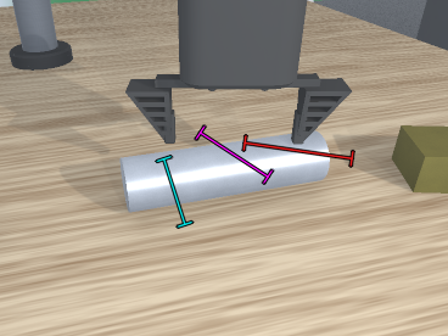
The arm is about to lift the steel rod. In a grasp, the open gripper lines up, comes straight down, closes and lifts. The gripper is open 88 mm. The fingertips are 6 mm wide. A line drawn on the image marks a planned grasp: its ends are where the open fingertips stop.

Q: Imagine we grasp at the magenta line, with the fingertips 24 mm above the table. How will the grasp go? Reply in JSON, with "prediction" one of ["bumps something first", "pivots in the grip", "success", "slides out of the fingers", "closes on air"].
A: {"prediction": "slides out of the fingers"}
